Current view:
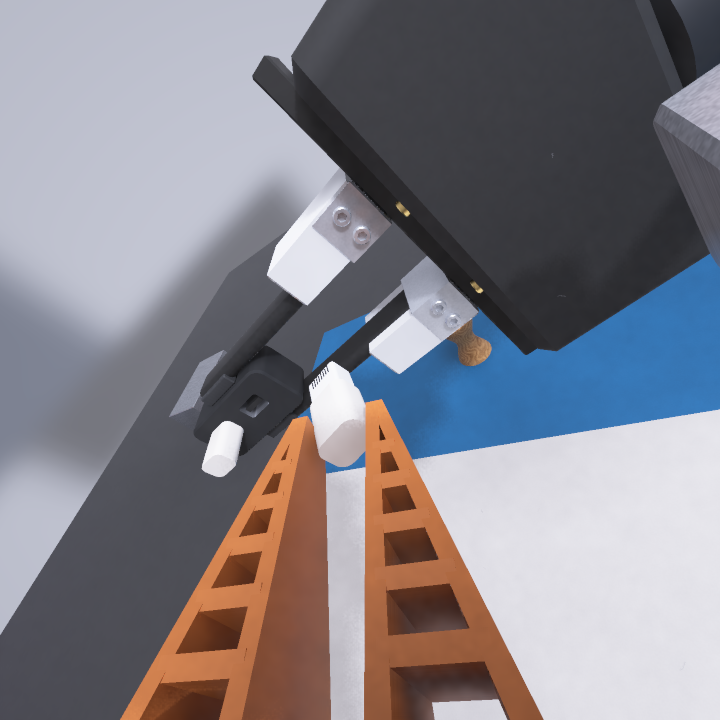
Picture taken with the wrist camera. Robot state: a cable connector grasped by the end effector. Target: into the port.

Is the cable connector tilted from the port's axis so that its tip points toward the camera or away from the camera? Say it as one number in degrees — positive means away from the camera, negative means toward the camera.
10
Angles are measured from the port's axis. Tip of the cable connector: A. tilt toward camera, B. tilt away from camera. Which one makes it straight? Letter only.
A
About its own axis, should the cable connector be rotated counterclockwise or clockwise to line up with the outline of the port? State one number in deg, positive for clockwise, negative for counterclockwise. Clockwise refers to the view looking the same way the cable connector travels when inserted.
1
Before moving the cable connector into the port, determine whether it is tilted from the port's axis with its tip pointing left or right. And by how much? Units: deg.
left, 6°
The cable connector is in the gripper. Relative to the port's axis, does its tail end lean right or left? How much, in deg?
right, 6°
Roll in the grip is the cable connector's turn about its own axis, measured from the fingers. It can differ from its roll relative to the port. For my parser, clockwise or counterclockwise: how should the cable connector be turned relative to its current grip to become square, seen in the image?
clockwise
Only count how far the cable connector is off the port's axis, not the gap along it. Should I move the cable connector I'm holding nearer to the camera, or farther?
I should move it farther.
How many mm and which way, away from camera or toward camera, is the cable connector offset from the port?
40.5 mm toward the camera.
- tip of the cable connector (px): (329,380)
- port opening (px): (253,406)
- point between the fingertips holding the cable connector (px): (344,425)
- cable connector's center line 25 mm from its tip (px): (344,432)
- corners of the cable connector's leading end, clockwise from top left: (331,359), (350,372), (326,399), (307,387)
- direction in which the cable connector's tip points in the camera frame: [-0.19, -0.47, 0.86]
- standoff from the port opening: 27.2 mm
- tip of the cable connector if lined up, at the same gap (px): (243,458)
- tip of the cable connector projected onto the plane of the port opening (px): (327,332)
